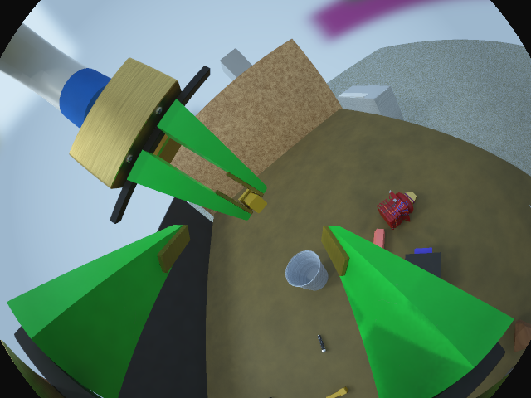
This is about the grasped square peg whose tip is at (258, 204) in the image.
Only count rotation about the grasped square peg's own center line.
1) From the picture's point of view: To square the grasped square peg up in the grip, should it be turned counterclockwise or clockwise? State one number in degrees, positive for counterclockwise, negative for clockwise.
11
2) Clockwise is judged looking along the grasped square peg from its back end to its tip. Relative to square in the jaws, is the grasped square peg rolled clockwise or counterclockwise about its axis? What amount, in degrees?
counterclockwise, 11 degrees
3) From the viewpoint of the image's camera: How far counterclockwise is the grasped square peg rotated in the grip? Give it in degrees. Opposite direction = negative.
-11
